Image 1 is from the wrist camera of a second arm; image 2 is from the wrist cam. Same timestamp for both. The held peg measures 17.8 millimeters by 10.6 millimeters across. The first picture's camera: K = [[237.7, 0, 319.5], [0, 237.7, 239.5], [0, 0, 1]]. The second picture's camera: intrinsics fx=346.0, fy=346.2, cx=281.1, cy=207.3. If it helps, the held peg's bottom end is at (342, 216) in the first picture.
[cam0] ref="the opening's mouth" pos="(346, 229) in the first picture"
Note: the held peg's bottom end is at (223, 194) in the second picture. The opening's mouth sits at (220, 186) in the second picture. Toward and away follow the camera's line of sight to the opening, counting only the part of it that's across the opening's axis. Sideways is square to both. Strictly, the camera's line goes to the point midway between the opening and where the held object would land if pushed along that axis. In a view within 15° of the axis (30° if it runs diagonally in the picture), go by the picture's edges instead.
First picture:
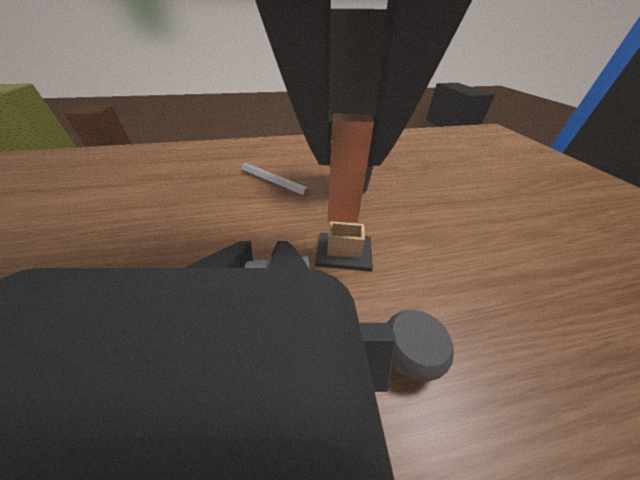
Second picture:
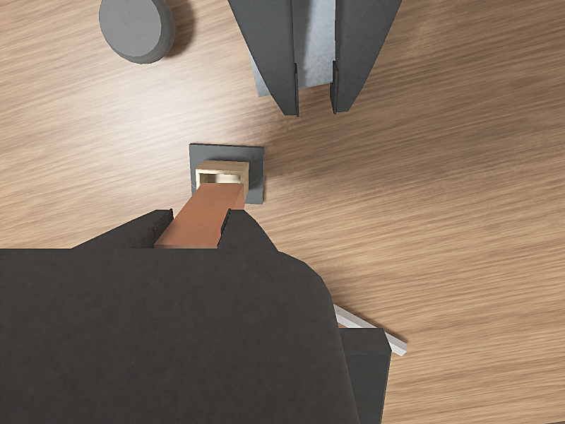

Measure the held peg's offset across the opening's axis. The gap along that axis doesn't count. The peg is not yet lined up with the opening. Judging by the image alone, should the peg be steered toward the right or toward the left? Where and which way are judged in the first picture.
Toward the right
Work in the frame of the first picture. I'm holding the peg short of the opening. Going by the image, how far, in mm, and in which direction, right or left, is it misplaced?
3.6 mm, left
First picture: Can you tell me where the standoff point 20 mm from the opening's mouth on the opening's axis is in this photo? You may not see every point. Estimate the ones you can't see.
(350, 203)
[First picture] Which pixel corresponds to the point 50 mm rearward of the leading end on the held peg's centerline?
(351, 130)
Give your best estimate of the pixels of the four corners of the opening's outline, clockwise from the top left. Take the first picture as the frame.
(332, 223), (361, 225), (361, 237), (331, 234)
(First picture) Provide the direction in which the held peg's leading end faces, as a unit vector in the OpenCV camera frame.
[-0.02, 0.73, 0.69]
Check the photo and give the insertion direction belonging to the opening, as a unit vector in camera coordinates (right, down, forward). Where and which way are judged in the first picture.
[-0.02, 0.73, 0.69]
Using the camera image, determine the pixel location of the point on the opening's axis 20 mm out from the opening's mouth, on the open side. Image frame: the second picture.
(210, 202)
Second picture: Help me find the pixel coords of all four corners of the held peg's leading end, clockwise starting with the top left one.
(202, 182), (243, 183), (244, 206), (204, 205)
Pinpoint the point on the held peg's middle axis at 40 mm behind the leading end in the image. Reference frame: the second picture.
(200, 236)
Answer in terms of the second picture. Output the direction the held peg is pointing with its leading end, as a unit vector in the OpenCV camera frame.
[0.03, -0.38, 0.93]
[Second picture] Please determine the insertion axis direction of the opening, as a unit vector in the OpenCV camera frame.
[0.03, -0.38, 0.93]
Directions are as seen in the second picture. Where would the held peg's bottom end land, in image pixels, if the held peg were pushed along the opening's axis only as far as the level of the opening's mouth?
(227, 187)
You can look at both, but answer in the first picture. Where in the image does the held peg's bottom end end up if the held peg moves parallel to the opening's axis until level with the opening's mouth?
(341, 229)
